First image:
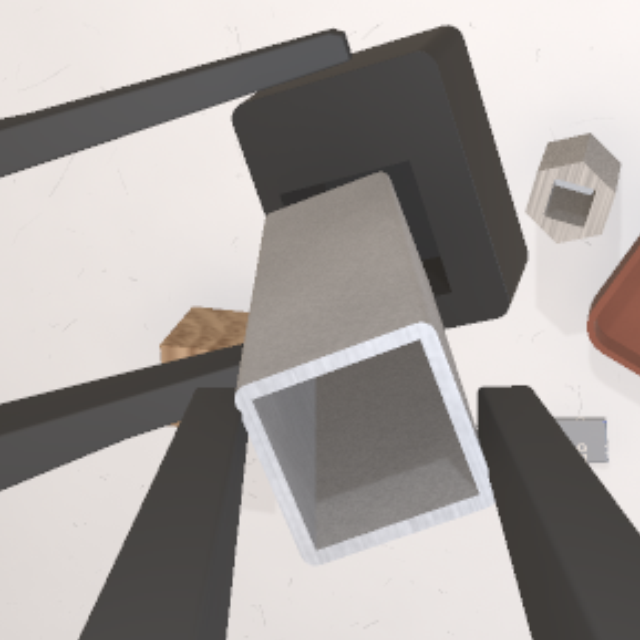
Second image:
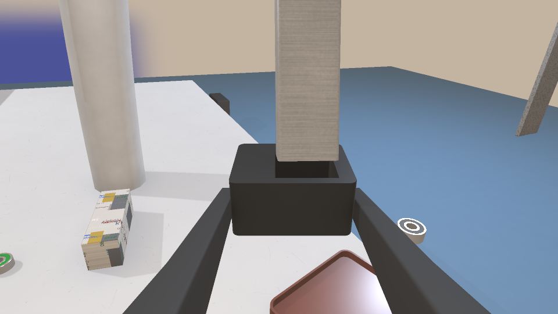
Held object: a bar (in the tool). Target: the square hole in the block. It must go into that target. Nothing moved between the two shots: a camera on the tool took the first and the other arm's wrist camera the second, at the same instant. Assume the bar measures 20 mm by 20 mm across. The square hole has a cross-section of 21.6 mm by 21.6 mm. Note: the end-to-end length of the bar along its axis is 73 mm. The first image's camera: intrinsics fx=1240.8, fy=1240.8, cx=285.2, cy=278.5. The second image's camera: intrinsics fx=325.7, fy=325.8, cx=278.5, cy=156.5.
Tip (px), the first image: [347, 253]
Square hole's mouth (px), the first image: [365, 243]
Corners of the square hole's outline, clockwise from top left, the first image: [279, 194], [409, 160], [452, 292], [323, 320]
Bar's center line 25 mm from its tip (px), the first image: [352, 300]
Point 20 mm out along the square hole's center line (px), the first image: [329, 291]
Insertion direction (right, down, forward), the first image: [0.31, -0.36, 0.88]
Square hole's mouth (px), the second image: [304, 163]
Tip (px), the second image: [305, 157]
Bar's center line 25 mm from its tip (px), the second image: [305, 84]
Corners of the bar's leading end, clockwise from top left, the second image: [275, 154], [327, 153], [339, 160], [277, 161]
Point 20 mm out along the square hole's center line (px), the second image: [306, 110]
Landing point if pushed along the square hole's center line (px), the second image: [304, 166]
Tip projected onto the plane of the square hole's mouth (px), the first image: [353, 245]
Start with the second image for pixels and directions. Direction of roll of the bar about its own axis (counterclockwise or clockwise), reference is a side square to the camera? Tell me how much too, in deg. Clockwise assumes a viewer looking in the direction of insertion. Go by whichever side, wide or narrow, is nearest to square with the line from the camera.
7° counterclockwise
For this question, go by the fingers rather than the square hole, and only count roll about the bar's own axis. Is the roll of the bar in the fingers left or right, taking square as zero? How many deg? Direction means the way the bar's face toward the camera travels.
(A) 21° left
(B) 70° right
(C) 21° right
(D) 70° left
C
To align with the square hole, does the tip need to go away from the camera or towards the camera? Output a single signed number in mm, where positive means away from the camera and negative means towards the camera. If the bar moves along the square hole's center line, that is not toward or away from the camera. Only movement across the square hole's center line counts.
1.9
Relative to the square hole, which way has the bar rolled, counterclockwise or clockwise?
Counterclockwise
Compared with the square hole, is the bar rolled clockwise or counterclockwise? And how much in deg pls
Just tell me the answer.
3° counterclockwise
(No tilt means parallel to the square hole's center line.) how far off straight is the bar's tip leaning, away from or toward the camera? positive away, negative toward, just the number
-18°
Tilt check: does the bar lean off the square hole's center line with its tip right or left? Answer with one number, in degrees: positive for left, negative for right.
-2
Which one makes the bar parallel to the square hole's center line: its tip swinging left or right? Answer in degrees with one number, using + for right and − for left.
-2
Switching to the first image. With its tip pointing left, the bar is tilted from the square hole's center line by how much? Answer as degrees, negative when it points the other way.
16
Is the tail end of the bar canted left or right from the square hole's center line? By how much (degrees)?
16° right
